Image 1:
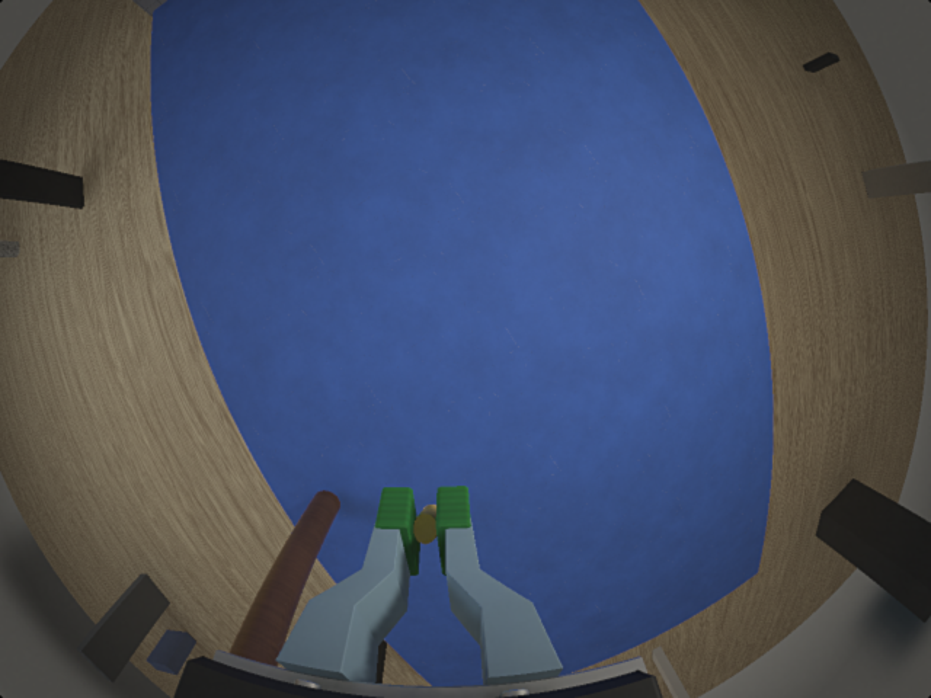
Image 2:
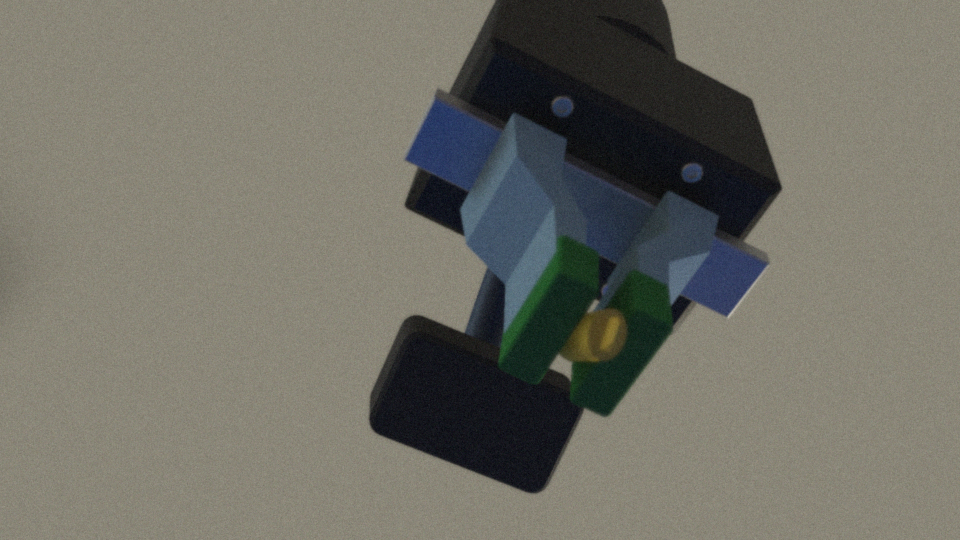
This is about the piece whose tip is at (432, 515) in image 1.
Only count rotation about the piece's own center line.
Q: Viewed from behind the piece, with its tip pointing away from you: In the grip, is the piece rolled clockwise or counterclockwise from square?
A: clockwise
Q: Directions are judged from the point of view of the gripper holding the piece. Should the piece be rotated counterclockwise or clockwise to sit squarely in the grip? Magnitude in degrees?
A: counterclockwise, 5 degrees
